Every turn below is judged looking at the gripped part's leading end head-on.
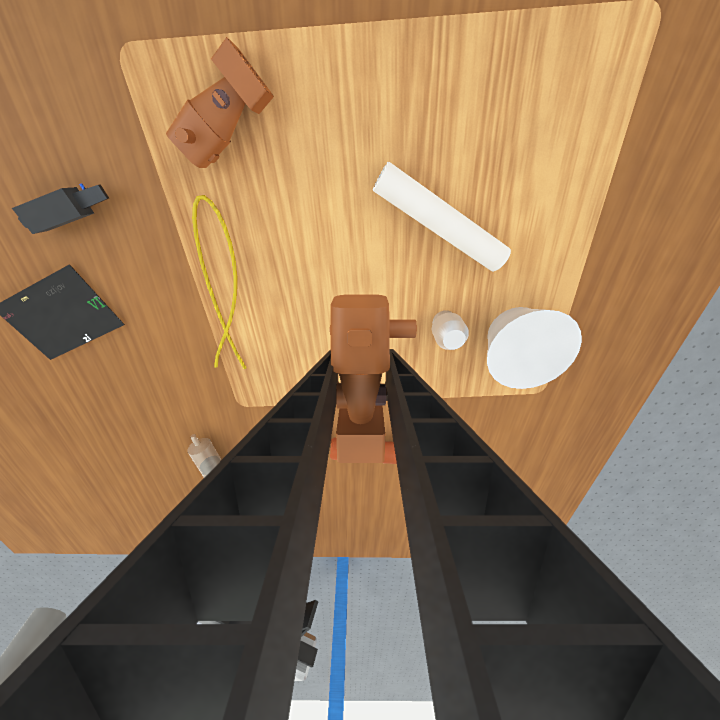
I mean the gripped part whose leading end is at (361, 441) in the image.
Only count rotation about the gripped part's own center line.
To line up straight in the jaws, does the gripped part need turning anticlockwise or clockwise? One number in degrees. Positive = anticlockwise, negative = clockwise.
0

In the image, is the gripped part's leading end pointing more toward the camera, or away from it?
away
